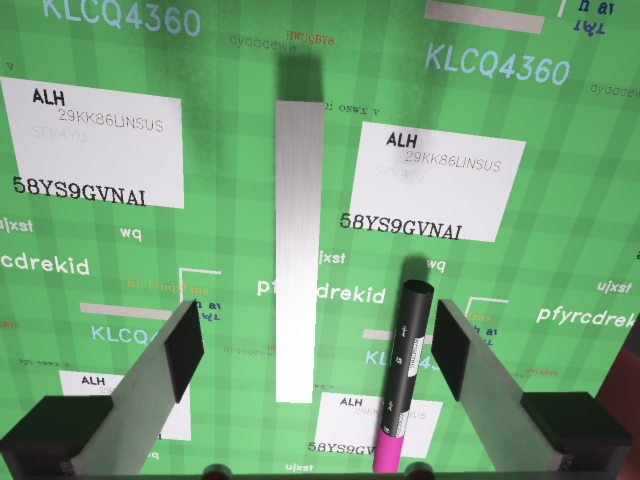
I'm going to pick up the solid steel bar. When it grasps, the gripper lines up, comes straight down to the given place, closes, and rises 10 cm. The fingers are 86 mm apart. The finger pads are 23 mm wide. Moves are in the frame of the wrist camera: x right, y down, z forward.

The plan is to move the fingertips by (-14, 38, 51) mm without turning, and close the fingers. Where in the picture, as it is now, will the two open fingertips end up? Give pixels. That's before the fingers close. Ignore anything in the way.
(210, 371) and (372, 370)

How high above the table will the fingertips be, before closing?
23 mm

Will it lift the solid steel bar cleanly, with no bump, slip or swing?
No

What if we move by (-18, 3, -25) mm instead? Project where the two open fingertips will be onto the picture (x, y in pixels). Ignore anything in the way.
(107, 361) and (403, 359)

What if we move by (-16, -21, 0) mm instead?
(156, 271) and (390, 270)

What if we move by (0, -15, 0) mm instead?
(200, 287) and (434, 286)
